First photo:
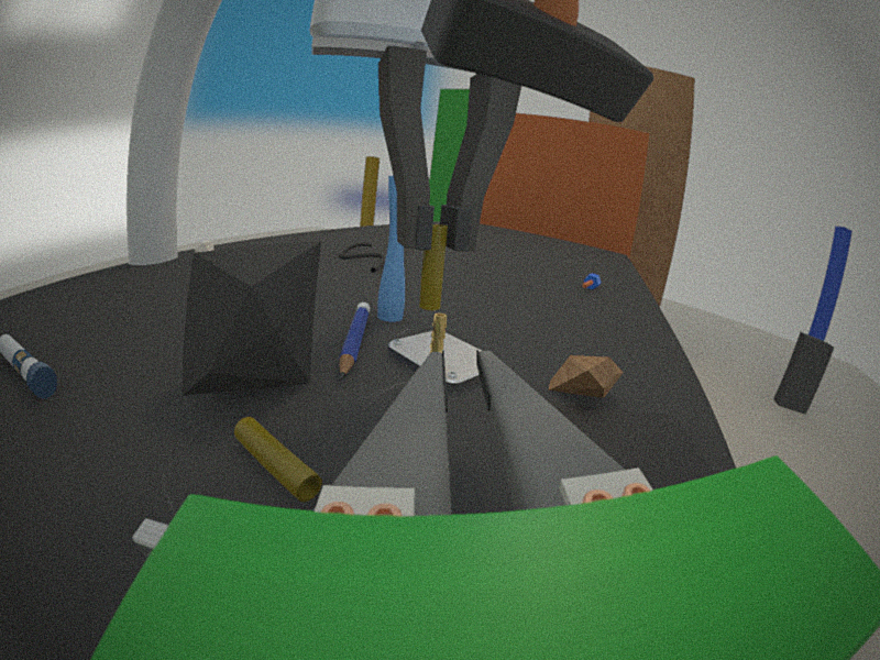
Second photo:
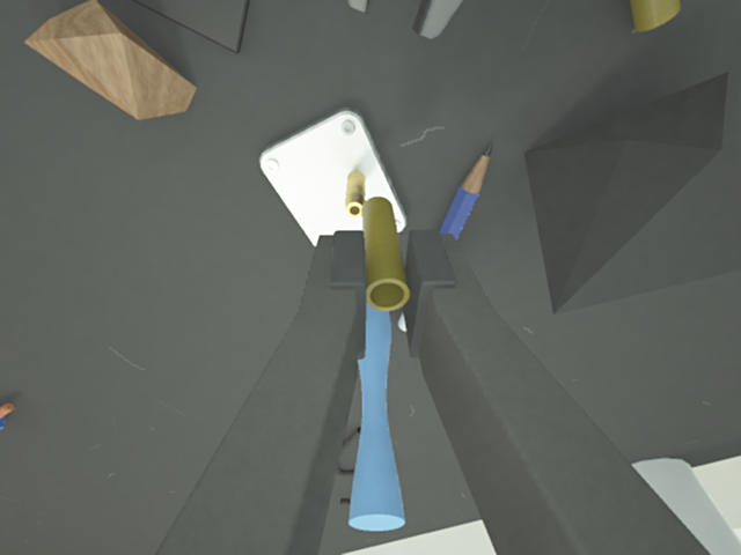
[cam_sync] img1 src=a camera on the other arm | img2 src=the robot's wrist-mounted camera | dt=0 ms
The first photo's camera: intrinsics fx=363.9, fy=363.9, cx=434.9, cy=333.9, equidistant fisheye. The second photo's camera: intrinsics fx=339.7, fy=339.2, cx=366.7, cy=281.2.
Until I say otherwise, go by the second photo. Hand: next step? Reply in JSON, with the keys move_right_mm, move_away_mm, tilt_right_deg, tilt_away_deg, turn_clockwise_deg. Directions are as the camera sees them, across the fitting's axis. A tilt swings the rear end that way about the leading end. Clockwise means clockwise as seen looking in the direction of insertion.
{"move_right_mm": -7.7, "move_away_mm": 3.1, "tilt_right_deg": -2, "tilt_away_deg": 0, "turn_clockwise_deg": 0}
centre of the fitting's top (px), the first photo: x=440, y=315
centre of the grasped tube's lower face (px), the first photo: x=429, y=307
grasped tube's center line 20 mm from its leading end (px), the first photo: x=432, y=268
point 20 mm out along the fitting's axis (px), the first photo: x=445, y=277
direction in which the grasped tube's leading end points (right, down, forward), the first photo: [-0.08, 0.92, 0.38]
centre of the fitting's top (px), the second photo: x=354, y=210
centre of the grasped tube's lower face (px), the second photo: x=377, y=210
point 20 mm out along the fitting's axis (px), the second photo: x=353, y=243
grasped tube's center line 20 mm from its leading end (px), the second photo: x=381, y=245
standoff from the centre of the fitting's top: 5 mm
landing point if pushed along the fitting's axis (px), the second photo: x=377, y=202
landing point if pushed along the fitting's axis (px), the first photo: x=428, y=317
